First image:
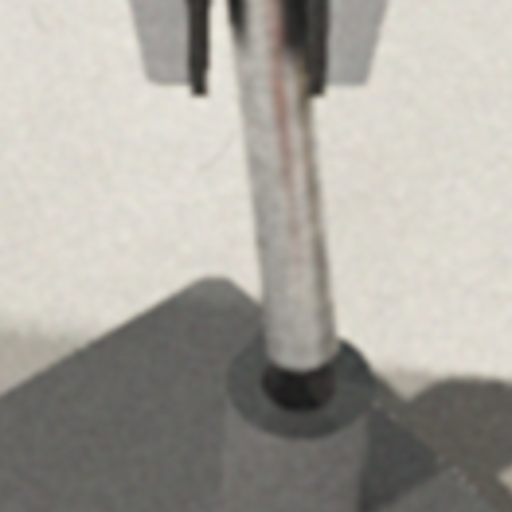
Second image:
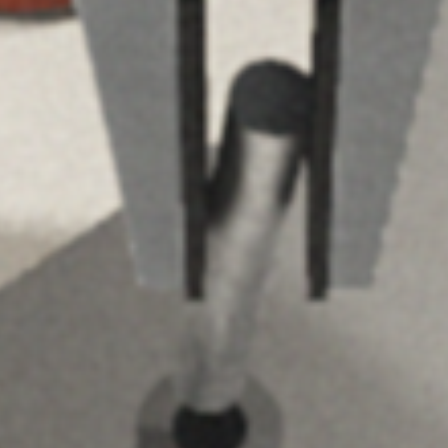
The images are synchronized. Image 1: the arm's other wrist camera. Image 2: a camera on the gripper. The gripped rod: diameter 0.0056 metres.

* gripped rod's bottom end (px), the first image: (303, 344)
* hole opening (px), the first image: (300, 381)
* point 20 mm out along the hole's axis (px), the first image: (307, 202)
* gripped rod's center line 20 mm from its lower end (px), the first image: (281, 142)
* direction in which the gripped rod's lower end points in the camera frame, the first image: [0.03, 0.81, 0.58]
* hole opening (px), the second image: (209, 428)
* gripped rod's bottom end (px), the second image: (208, 379)
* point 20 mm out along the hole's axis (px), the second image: (204, 311)
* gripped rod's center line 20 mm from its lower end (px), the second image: (232, 274)
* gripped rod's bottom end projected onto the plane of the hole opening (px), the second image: (209, 412)
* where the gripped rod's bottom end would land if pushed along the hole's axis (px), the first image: (301, 395)
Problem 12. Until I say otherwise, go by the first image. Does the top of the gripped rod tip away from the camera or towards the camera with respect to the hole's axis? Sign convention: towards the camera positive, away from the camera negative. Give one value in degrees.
-4.4
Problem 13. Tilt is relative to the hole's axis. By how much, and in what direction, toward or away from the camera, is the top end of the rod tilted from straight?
4.4° away from the camera
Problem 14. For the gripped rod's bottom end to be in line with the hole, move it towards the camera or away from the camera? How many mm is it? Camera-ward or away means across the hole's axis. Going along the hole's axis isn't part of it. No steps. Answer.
1.4 mm away
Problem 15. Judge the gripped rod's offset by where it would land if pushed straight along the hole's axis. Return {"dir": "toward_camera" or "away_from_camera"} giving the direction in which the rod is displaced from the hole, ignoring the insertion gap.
{"dir": "toward_camera"}
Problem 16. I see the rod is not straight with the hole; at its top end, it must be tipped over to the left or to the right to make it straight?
It must be tipped to the right.
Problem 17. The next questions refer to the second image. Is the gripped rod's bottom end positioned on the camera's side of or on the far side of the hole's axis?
far side
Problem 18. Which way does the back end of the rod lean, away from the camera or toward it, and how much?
Toward the camera, 5.0 degrees.
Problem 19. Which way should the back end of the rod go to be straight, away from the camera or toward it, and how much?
Away from the camera, 5.0 degrees.
